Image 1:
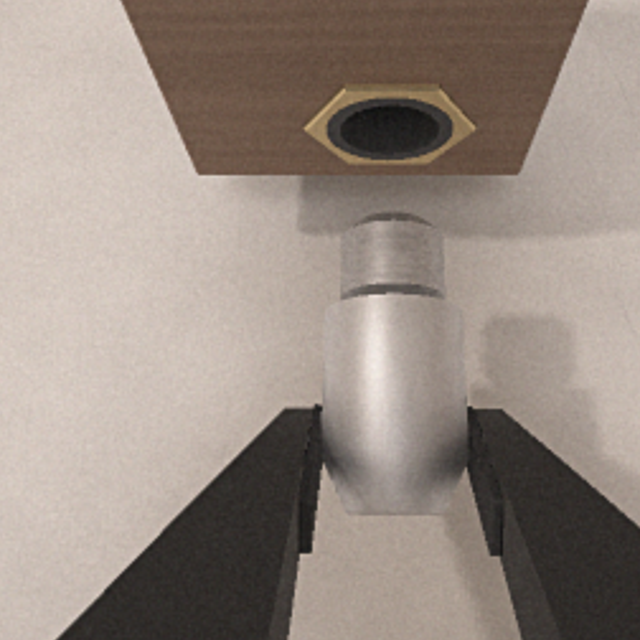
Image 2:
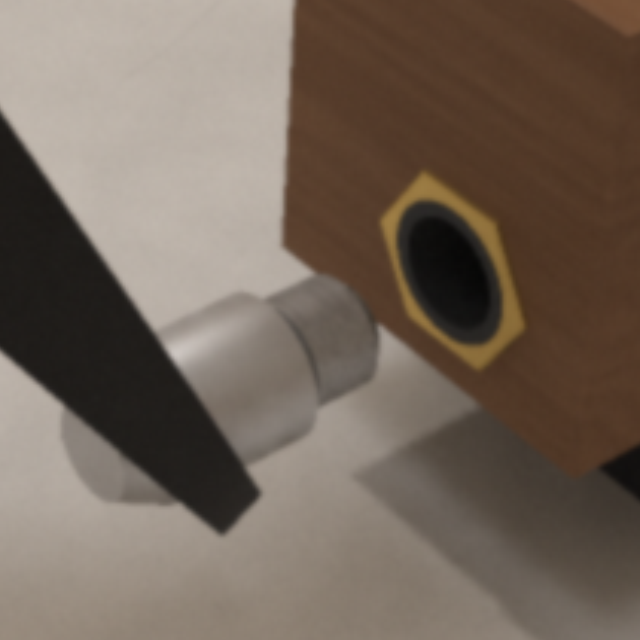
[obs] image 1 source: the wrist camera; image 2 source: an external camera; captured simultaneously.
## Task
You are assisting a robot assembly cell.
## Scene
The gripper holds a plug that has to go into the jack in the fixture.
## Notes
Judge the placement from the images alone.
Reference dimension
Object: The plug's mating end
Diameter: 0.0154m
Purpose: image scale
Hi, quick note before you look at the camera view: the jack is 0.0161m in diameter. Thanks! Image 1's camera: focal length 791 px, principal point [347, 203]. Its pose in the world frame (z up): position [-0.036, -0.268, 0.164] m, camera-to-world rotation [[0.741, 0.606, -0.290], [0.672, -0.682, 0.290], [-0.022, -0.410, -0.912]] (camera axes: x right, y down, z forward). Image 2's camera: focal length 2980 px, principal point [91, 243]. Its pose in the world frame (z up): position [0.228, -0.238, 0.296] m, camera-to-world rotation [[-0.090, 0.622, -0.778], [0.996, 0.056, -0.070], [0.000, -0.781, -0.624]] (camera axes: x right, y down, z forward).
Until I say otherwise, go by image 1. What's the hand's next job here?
It's lined up and straight, so guide it straight in.
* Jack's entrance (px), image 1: [389, 131]
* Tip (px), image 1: [392, 225]
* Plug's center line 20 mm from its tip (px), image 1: [393, 355]
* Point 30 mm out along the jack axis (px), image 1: [391, 310]
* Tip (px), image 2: [352, 322]
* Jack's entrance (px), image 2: [448, 273]
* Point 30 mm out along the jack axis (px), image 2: [268, 363]
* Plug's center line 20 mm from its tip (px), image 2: [228, 384]
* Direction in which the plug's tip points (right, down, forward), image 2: [0.81, -0.37, 0.46]
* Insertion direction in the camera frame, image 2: [0.81, -0.37, 0.46]
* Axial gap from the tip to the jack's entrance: 16.6 mm
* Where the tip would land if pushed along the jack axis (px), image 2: [450, 274]
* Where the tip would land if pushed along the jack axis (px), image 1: [391, 131]
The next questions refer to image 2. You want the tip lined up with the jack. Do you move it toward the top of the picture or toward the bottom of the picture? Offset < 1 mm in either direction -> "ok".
ok
